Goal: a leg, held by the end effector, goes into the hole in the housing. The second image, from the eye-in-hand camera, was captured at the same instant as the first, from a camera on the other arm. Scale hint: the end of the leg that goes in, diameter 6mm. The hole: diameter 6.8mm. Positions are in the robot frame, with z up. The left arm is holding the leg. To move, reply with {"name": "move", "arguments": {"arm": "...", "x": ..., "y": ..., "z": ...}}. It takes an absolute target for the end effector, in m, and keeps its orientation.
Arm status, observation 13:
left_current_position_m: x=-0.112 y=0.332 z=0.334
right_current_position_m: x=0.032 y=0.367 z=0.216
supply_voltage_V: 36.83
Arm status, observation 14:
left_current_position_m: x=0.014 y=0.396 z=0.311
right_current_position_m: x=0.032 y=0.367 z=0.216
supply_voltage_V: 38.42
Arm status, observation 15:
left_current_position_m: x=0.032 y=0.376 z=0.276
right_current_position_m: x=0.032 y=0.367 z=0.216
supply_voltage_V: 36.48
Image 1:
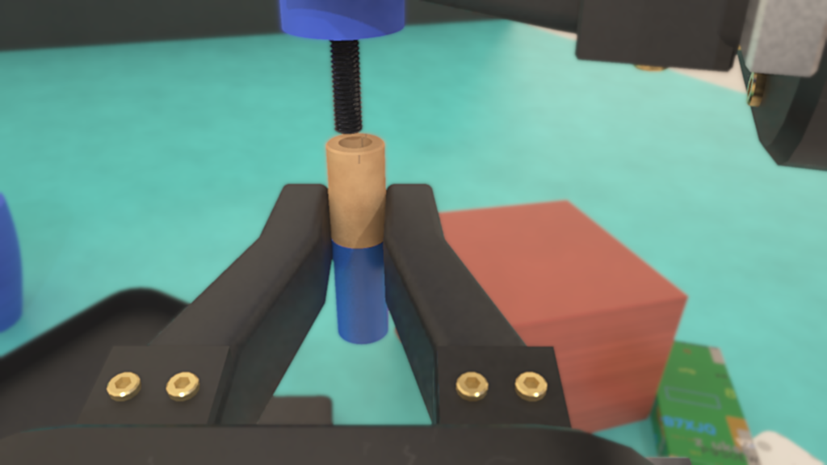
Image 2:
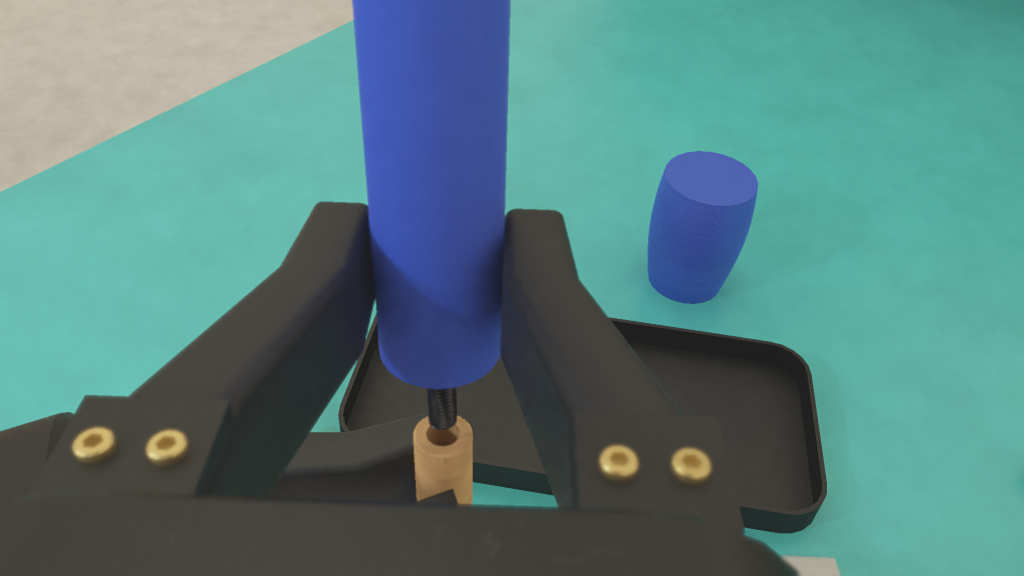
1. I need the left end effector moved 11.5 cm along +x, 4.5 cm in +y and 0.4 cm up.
{"name": "move", "arguments": {"arm": "left", "x": 0.147, "y": 0.421, "z": 0.280}}
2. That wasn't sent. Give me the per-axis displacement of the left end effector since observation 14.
x=0.018 y=-0.020 z=-0.035
